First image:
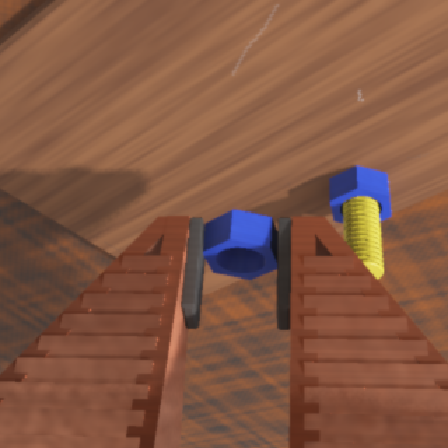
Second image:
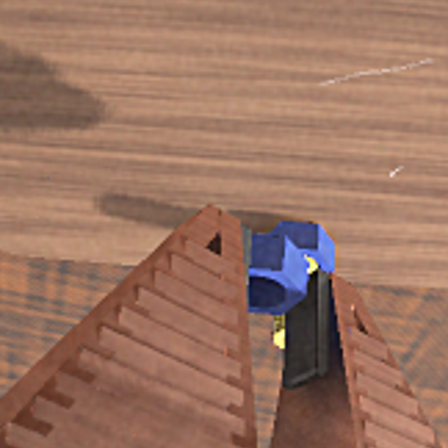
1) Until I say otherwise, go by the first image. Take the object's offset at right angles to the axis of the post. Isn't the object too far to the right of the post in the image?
No
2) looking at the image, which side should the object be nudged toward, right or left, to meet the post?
right
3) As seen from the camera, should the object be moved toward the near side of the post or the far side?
far
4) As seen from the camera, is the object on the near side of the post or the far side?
near
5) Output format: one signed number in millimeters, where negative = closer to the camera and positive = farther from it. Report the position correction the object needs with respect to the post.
15
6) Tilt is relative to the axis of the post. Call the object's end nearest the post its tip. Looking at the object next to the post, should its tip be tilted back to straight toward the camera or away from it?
Its tip should be tilted back away from the camera.
